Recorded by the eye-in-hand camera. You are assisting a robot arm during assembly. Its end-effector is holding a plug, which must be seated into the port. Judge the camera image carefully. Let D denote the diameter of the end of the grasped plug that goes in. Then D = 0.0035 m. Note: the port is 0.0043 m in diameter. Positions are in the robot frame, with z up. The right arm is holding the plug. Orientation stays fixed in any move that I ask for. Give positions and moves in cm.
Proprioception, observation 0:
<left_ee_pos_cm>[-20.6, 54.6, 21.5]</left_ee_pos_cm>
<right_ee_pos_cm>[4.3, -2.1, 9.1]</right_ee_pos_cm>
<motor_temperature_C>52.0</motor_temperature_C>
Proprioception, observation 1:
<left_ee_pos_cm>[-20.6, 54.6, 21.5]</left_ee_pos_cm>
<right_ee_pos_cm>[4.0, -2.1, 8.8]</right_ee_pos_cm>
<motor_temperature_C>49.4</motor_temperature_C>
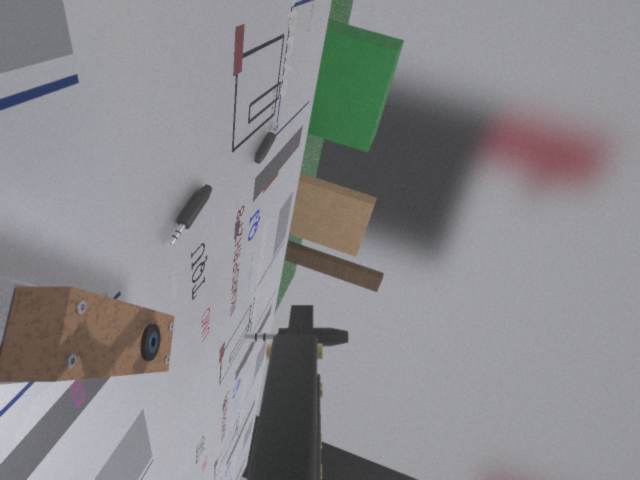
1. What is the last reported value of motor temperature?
49.4 C
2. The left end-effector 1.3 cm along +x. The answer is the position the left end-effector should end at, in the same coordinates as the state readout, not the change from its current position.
[-19.3, 54.6, 21.5]
